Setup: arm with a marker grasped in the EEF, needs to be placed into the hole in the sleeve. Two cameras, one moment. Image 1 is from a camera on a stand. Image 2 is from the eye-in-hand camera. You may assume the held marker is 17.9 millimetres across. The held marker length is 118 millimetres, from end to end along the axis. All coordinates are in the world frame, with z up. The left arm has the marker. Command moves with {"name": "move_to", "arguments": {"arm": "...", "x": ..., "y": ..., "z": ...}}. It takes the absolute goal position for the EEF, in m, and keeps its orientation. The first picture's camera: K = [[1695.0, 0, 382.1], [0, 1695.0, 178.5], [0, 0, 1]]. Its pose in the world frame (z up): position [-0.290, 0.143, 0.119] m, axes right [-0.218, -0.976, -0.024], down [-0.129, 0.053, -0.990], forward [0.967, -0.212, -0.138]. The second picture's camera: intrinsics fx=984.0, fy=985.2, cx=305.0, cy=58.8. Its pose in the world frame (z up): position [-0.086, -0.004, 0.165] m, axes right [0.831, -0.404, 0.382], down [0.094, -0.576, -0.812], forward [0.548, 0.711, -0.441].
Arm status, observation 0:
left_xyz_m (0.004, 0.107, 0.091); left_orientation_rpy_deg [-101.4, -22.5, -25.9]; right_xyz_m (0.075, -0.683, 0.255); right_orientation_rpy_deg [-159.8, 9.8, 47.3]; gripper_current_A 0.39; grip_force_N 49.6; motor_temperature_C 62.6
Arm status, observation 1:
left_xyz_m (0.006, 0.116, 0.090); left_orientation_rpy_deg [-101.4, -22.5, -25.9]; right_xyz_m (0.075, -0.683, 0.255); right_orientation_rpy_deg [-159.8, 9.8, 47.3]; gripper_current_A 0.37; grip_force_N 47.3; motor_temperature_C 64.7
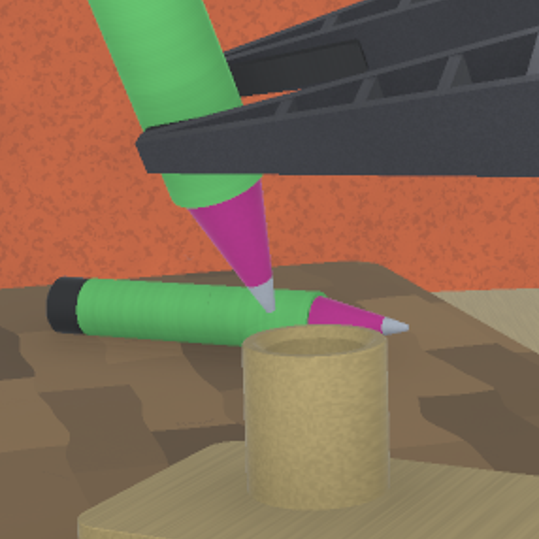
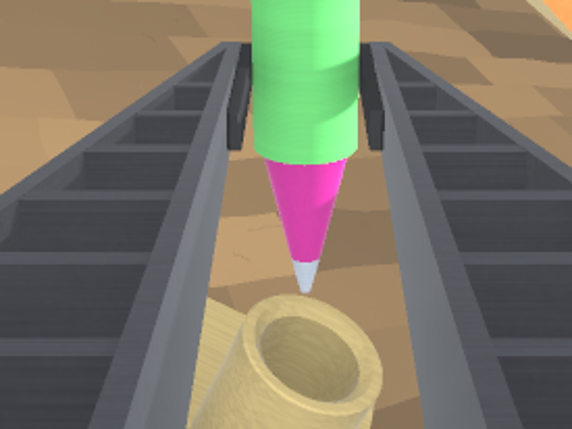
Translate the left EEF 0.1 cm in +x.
{"name": "move_to", "arguments": {"arm": "left", "x": 0.007, "y": 0.116, "z": 0.090}}
